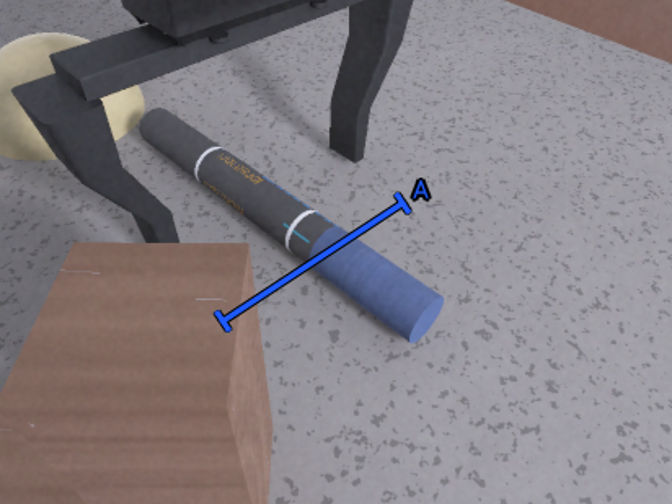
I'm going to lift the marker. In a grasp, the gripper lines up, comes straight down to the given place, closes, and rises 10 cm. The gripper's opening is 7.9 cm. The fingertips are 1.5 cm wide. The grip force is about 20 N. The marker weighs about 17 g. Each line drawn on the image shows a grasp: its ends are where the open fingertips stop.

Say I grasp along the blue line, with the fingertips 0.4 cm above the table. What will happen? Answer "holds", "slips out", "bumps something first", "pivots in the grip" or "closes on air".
holds
